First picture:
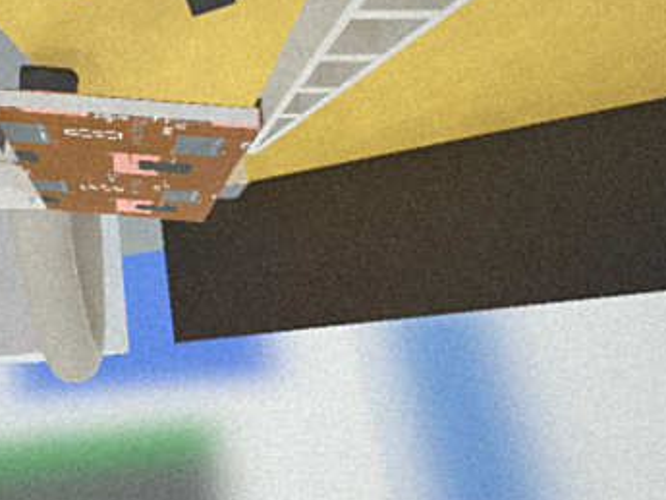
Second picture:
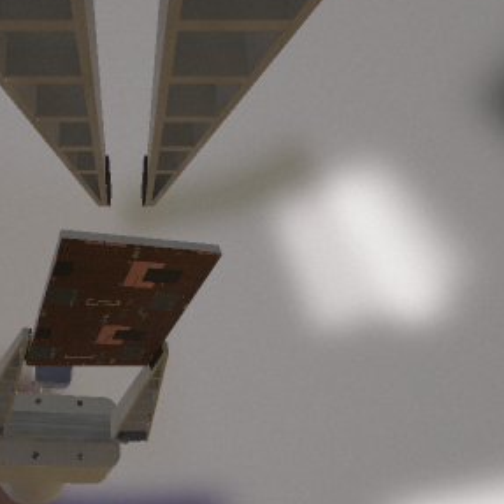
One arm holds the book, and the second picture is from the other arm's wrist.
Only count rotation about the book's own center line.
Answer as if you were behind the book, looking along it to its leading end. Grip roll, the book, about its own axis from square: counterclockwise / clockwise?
clockwise
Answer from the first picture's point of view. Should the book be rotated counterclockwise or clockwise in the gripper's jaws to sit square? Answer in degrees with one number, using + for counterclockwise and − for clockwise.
+5
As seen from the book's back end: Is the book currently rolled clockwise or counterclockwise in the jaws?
clockwise
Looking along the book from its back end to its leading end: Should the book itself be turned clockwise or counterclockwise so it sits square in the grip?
counterclockwise
